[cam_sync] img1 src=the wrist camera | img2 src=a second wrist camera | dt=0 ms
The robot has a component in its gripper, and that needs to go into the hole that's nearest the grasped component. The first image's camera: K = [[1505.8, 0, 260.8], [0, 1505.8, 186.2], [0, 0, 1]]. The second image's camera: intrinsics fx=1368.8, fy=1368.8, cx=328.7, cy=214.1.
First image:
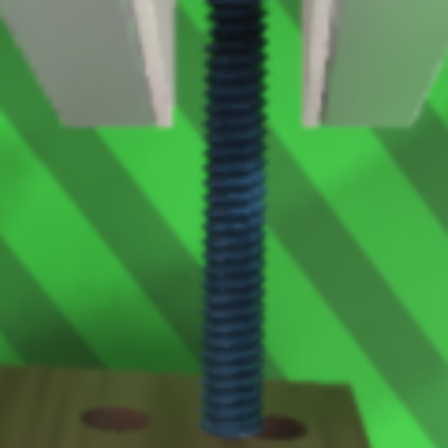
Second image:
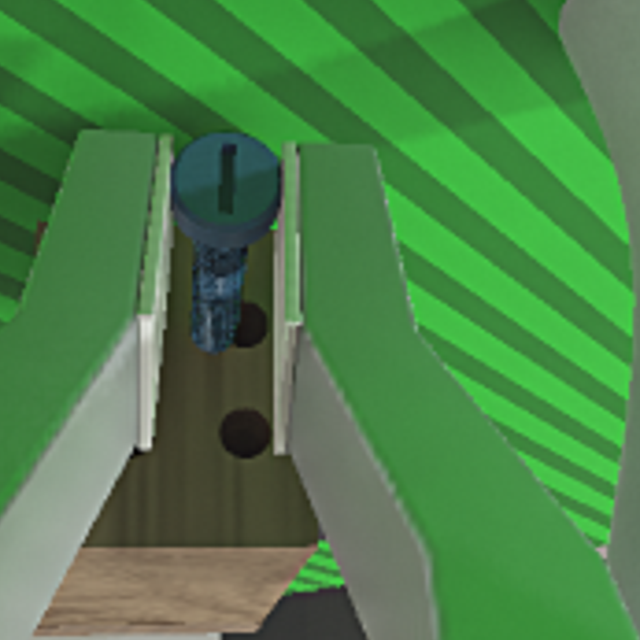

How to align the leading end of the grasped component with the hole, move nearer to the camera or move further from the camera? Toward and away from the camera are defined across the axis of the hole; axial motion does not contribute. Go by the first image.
further

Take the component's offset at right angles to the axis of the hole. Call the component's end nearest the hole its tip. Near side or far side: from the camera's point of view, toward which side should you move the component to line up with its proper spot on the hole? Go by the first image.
Far side

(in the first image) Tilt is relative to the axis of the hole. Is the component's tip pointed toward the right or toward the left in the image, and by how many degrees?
Toward the right, 3°

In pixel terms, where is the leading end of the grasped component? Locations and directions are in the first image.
(231, 427)

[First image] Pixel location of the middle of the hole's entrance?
(273, 427)

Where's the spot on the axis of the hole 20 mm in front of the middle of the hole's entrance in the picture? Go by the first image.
(290, 216)

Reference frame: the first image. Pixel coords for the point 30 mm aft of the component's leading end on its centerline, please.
(235, 100)

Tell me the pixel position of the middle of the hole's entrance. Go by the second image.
(243, 324)

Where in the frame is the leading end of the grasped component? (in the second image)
(213, 332)

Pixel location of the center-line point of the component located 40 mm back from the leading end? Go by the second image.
(225, 196)

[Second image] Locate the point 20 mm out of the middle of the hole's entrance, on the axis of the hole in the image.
(262, 262)

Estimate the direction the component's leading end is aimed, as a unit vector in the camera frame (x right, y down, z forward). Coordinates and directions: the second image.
[-0.11, 0.42, 0.90]

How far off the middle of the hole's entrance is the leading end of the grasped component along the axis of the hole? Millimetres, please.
0.3 mm

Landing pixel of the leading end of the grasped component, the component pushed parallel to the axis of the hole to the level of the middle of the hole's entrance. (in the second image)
(213, 333)

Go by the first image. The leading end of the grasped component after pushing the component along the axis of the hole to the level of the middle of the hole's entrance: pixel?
(231, 430)

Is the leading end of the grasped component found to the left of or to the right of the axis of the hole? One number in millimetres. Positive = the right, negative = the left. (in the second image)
-3.4

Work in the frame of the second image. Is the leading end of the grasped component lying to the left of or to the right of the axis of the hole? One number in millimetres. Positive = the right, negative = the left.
-3.4
